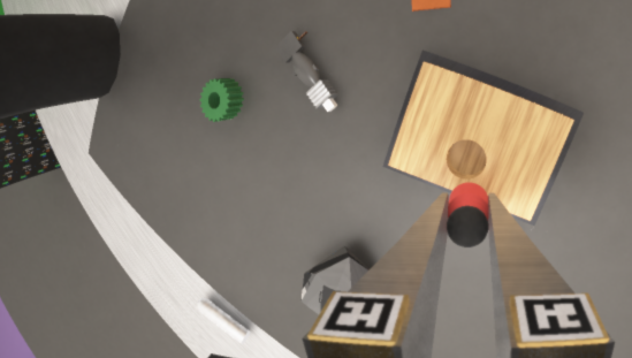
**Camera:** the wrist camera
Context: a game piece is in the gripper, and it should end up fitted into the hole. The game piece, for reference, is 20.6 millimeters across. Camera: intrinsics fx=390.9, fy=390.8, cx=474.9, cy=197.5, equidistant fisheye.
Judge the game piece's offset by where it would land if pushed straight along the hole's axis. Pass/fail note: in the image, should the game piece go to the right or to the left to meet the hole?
To the left

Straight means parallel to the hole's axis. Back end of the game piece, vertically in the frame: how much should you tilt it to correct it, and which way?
2°, up

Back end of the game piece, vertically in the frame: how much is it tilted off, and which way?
2°, down

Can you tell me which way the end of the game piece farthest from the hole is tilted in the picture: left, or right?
Right

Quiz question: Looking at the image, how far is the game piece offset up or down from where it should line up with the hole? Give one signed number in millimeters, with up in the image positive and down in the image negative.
-21 mm

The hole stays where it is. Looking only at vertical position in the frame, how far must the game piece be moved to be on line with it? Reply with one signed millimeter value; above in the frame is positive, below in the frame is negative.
+21 mm

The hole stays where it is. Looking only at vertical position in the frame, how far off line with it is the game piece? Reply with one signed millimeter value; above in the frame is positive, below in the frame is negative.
-21 mm
